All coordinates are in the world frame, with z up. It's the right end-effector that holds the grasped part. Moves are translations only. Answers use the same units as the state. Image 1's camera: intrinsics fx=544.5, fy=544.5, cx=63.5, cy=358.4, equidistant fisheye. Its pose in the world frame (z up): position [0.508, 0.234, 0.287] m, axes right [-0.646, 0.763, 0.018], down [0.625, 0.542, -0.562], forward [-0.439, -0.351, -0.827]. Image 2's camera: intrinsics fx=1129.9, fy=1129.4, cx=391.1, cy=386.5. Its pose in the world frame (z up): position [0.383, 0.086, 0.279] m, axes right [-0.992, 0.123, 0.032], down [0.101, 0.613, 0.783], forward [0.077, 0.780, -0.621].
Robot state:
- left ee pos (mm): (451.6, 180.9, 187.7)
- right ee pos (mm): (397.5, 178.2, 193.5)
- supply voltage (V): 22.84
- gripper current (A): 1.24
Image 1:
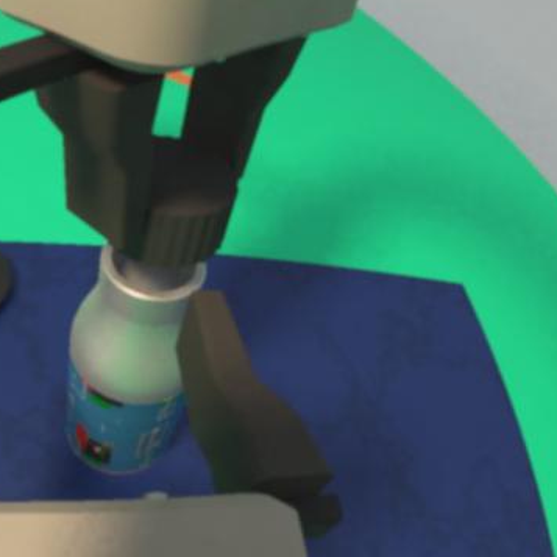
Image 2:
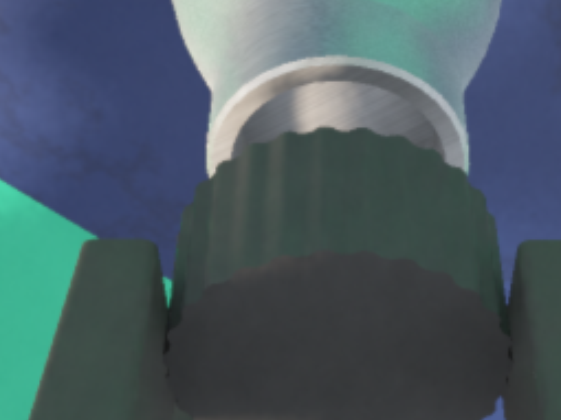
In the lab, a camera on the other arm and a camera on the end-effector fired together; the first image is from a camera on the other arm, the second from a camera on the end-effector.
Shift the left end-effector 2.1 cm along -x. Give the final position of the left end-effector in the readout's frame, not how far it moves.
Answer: (430.6, 180.9, 187.7)
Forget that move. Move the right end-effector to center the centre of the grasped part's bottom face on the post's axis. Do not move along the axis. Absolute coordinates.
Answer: (397.5, 178.4, 193.5)
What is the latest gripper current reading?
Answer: 1.24 A
